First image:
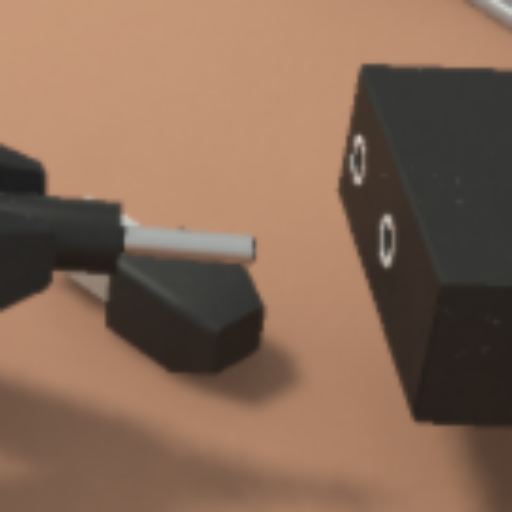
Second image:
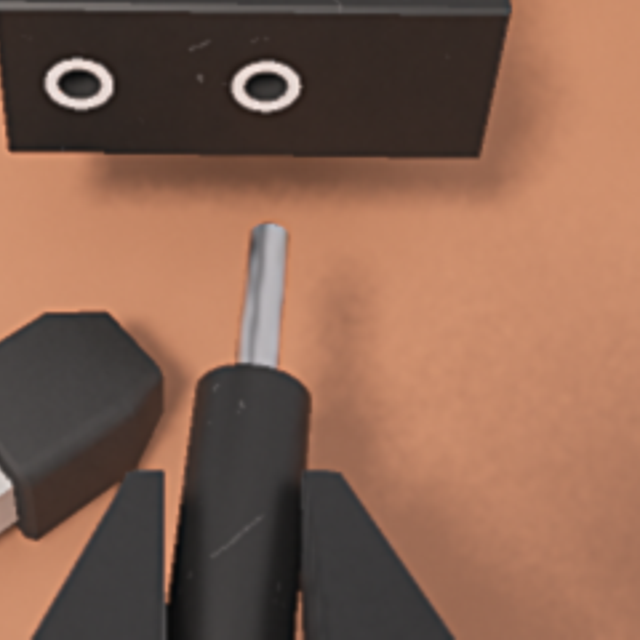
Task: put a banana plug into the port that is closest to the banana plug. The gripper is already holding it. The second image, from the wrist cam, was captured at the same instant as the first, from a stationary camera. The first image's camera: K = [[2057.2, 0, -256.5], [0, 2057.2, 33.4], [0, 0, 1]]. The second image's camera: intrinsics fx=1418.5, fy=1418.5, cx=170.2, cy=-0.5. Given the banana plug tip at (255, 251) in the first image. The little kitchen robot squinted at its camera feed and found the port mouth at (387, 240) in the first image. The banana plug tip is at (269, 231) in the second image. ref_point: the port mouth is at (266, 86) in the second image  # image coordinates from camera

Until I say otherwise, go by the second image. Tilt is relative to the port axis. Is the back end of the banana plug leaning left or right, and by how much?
Left, 6.6°
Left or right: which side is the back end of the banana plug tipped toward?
Left
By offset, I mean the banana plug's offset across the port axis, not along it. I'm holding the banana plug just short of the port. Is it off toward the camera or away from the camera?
It's off away from the camera.
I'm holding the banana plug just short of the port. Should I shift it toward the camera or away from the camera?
I should shift it toward the camera.
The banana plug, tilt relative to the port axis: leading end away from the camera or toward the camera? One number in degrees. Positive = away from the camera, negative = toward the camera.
-0.8
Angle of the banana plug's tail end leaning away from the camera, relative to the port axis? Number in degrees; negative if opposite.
0.8
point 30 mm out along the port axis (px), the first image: (160, 231)
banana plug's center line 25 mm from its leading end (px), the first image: (67, 234)
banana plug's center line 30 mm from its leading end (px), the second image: (239, 527)
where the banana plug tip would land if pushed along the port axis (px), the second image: (264, 104)
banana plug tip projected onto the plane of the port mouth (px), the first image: (383, 256)
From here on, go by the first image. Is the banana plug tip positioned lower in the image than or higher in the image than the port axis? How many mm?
lower, 2.1 mm
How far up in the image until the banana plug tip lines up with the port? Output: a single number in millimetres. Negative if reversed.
2.1
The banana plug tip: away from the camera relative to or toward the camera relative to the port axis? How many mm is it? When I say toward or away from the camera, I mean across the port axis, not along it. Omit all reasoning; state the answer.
away, 1.6 mm
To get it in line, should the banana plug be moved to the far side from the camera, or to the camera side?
To the camera side, 1.6 mm.
